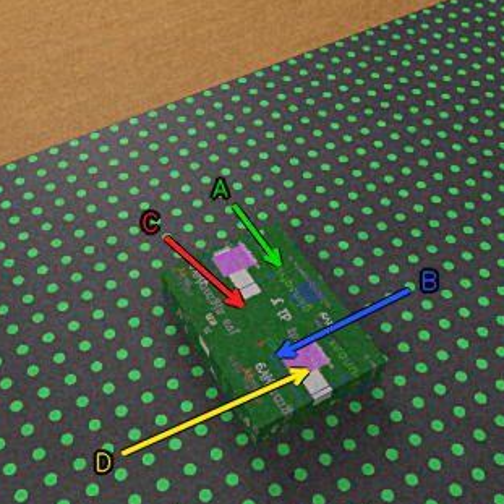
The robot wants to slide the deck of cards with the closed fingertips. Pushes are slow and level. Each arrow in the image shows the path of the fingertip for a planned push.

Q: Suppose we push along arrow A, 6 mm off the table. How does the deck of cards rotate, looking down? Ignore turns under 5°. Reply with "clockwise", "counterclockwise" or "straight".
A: clockwise
